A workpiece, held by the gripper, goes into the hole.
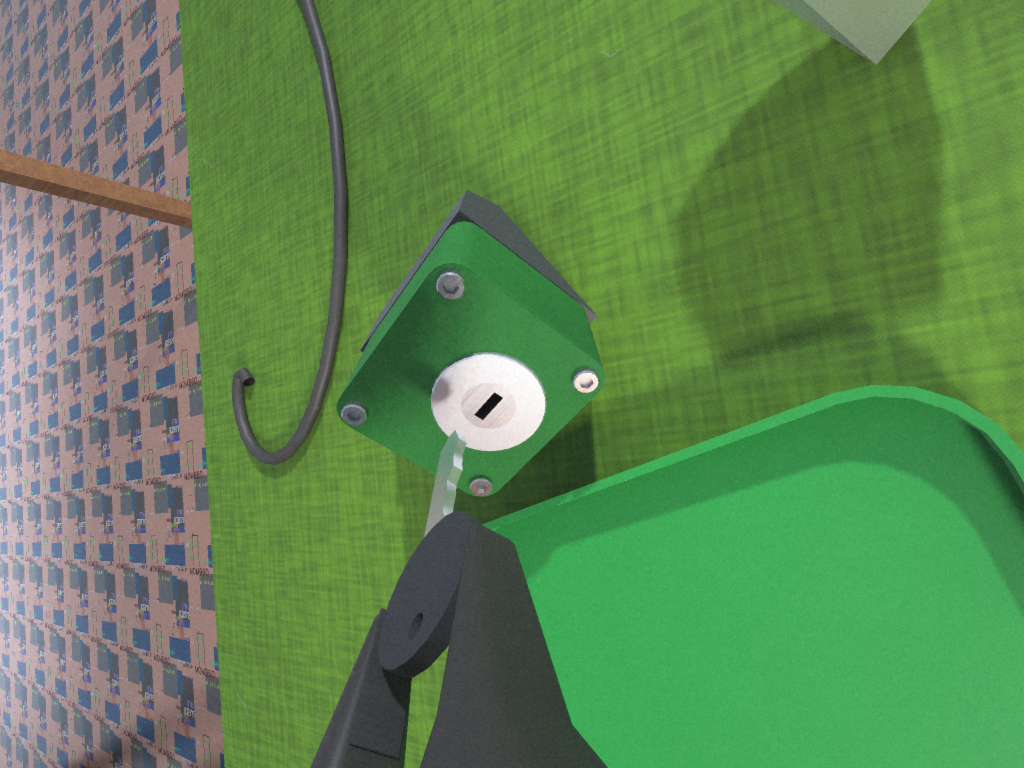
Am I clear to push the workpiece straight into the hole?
Not yet. Tilt the workpiece's tail end 2 degrees away from the camera, pivoting on its tip. Shift the workpiece 7.3 mm right. Then guide it straight in.
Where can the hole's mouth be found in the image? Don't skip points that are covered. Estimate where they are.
[488, 406]
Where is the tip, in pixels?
[455, 435]
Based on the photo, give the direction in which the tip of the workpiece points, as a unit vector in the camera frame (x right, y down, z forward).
[0.00, -0.48, 0.88]
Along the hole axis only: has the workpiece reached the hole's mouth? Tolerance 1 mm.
no
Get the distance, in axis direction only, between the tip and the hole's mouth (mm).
13.6
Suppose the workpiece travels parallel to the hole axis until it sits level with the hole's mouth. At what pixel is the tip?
[460, 404]
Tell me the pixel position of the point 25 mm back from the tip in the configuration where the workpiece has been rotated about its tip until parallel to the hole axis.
[444, 512]
